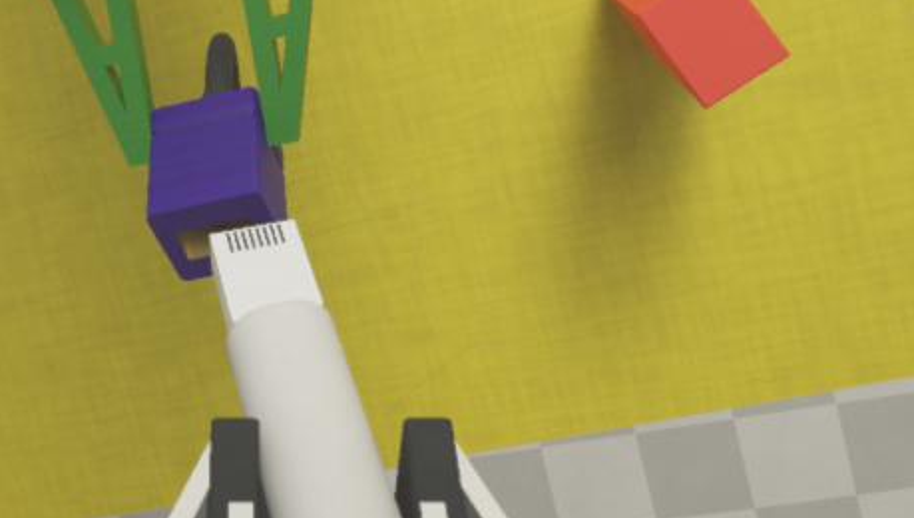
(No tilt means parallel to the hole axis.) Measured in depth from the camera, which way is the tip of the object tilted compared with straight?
Away from the camera

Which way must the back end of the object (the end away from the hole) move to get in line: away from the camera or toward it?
Away from the camera

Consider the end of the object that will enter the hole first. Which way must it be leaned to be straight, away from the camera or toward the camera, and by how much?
Toward the camera, 5°

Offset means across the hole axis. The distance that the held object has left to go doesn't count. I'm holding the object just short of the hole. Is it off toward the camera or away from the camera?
It's off toward the camera.

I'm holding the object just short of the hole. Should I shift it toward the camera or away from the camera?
I should shift it away from the camera.

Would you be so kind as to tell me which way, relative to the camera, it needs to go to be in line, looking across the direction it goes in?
Away from the camera

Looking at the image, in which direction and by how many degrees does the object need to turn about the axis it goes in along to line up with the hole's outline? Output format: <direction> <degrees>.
counterclockwise 17

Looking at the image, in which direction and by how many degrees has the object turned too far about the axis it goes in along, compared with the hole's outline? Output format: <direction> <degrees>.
clockwise 17

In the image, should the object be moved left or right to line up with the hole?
Left

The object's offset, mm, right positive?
4.7 mm

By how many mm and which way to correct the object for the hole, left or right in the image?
4.7 mm left

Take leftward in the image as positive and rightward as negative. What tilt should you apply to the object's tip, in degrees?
-11°
